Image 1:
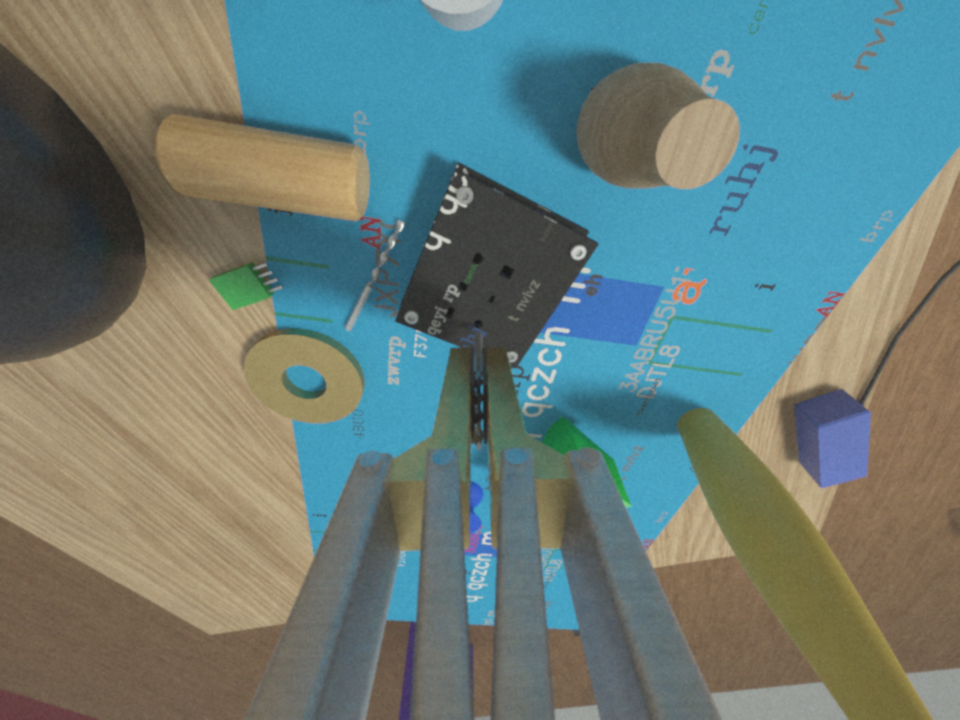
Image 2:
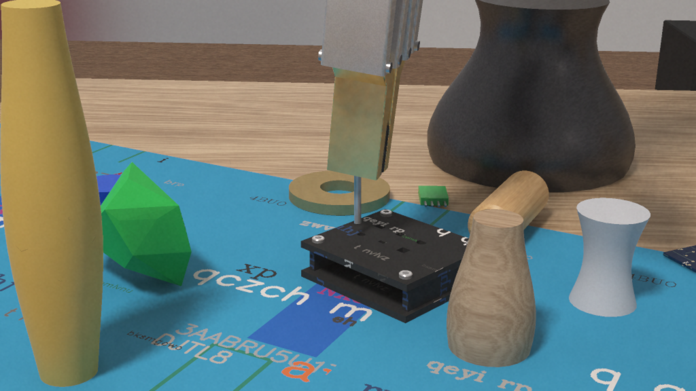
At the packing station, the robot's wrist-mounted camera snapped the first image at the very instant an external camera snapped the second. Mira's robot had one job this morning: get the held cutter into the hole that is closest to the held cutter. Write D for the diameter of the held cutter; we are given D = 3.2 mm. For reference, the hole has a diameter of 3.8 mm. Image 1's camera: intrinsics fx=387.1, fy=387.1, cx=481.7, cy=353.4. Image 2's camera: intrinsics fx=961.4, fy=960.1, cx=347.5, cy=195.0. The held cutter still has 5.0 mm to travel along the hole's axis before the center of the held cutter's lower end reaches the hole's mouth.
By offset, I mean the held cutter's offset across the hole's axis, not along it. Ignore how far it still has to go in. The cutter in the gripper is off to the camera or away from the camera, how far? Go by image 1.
Away from the camera, 1.9 mm.
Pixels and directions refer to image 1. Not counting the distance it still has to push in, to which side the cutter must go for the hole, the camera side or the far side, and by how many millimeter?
To the camera side, 1.9 mm.
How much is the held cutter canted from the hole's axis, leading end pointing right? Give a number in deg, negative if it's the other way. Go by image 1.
0
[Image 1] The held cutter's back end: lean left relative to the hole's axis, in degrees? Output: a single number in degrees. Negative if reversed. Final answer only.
0
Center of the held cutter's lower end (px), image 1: (478, 334)
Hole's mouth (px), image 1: (478, 324)
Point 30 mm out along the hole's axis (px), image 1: (478, 368)
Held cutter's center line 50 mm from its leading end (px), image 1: (478, 427)
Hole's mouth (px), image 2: (361, 234)
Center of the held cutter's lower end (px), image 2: (357, 223)
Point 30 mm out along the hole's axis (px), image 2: (362, 171)
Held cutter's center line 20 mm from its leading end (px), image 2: (357, 181)
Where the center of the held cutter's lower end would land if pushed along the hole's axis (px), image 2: (357, 233)
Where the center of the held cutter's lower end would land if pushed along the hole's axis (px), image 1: (478, 328)
